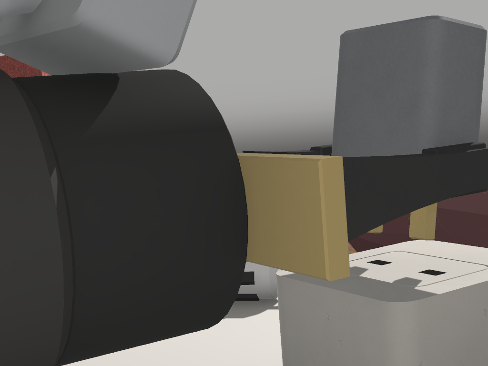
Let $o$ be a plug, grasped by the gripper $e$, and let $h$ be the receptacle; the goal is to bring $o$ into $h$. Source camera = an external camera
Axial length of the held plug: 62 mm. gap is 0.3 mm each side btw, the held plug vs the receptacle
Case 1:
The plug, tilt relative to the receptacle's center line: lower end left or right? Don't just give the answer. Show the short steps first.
Lower end at [395, 235]
50 mm back along its center line: [407, 70]
If it were straight, that would be at [385, 69]
The difference has a component of 22.2 px right
At about 3.42 px/mm, that's 22.2 / 3.42 = 6.5 mm
Its upper end leans asin(6.5 / 50) = 7° that way, so its lower end points left
Final answer: left
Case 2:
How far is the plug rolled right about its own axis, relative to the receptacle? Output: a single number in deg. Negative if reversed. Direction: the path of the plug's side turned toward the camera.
-1
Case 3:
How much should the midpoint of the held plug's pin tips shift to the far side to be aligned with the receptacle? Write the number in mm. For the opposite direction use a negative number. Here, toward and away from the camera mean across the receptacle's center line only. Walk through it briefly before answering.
Lower end at [395, 235], receptacle at [405, 267]
Gap along the axis ≈ 8.9 mm
Pushed straight in, it lands at [396, 264]
Its miss has a component of 2.8 px to the far side
Scale that way ≈ 0.73 px/mm
Offset = 2.8 / 0.73 = 3.8 mm
Final answer: -3.8
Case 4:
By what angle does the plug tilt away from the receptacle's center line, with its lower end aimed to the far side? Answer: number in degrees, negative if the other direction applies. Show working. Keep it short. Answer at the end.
If it were straight, the plug would be seen about 79° from end-on
It's seen about 87° from end-on
Its upper end leans 87 - 79 = 8° to the far side, so its lower end points to the near side
Final answer: -8
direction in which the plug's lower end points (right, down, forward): [-0.07, 1.00, 0.00]
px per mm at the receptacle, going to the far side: 0.7
